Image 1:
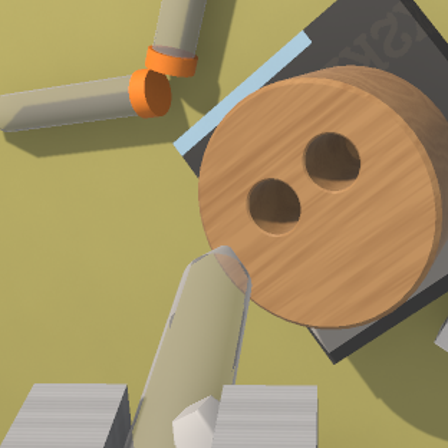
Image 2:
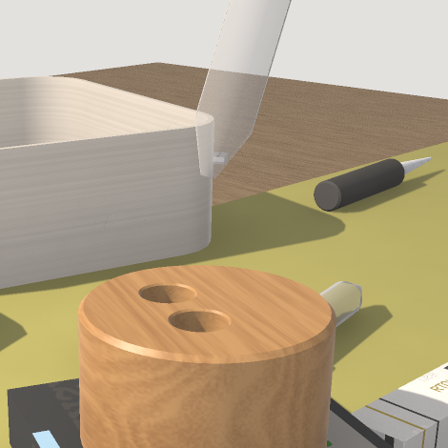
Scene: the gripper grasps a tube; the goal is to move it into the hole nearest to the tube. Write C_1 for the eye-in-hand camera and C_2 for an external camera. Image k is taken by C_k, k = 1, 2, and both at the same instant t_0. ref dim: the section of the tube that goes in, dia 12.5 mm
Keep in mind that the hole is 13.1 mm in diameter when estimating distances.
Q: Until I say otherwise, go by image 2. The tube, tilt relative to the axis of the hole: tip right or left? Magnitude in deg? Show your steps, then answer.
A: Tip at [207, 176]
30 mm back along its center line: [248, 39]
If it were straight, that would be at [211, 32]
The difference has a component of 37.9 px right
At about 4.86 px/mm, that's 37.9 / 4.86 = 7.8 mm
Its back end leans asin(7.8 / 30) = 15° that way, so its tip points left
So: Left, 15°
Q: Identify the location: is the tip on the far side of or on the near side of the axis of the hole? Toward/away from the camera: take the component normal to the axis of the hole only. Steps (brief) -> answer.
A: Image 2: tip at [207, 176], hole at [199, 319]
Image 1: tip at [224, 252], hole at [273, 207]
Let g be the gap along the axis, d the offset away from image 2's camera, and s the offset to the right in image 2
s ≈ 0.9 mm
In image 2 it looks 30.6 mm out along the axis: 0.93 g + 0.38 d = 30.6
In image 1 it looks 12.5 mm out along the axis: 0.46 g - 0.83 d + 0.33 s = 12.5
Solving: g = 31.7 mm, d = 2.9 mm
So: Far side
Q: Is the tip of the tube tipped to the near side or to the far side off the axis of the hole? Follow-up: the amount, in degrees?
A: Near side, 15°
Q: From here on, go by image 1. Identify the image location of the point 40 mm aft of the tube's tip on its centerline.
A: [188, 394]
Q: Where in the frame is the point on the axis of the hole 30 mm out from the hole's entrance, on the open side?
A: [214, 247]
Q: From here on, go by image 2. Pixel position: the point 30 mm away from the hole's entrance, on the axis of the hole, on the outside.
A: [203, 188]
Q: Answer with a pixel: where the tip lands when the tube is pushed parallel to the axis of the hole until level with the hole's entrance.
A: [203, 315]
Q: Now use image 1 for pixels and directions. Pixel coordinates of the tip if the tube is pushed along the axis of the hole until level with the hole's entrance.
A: [286, 209]
